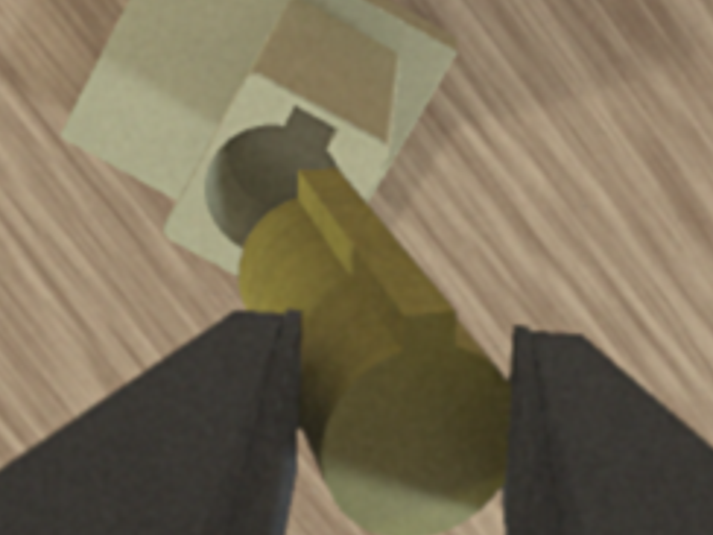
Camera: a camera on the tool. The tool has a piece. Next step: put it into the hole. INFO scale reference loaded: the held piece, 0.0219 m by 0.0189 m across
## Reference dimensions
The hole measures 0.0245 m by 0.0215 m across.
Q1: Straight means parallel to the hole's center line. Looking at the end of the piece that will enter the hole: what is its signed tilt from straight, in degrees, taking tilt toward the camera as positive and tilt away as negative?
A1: -6.4°
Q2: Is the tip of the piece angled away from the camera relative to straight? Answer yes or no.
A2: yes
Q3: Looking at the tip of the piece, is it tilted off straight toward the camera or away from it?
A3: Away
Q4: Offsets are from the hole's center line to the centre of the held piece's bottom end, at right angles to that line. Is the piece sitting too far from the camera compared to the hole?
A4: No
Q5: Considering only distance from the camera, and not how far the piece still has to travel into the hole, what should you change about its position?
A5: Move it farther from the camera
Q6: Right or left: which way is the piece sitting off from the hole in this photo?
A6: right
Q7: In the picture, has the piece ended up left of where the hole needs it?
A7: No
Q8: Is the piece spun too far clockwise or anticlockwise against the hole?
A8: anticlockwise
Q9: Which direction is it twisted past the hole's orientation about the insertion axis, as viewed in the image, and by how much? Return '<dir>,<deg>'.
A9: counterclockwise,26.6
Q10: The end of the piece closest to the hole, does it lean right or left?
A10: It leans left.
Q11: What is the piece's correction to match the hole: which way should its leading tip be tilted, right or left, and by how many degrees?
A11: Right, 18.4 degrees
